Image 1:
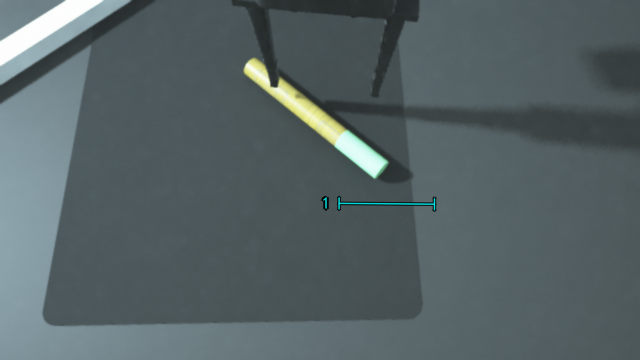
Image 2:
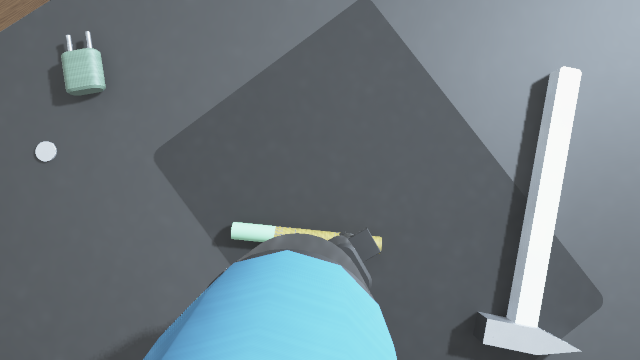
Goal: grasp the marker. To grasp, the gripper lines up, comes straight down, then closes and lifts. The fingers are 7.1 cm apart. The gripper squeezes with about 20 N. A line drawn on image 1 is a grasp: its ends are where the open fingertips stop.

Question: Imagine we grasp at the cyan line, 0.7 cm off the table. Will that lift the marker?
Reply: No
